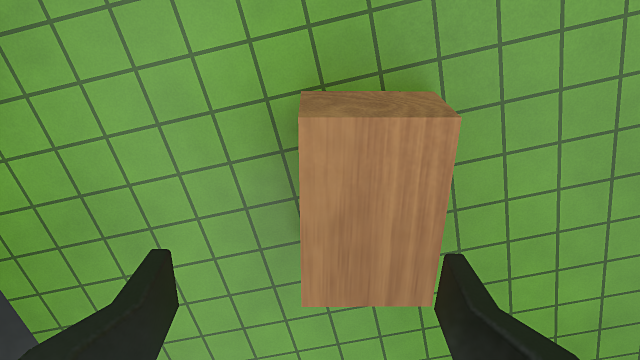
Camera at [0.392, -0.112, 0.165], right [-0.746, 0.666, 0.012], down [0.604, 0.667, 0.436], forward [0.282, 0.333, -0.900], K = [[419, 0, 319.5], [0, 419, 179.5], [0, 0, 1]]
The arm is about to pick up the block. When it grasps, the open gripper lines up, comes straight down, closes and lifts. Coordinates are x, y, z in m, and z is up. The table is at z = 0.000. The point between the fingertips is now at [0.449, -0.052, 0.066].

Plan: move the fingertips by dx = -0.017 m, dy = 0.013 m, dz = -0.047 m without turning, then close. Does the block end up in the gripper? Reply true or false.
true

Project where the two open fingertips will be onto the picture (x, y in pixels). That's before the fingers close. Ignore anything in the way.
[263, 198] and [460, 202]

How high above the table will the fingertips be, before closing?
0.018 m
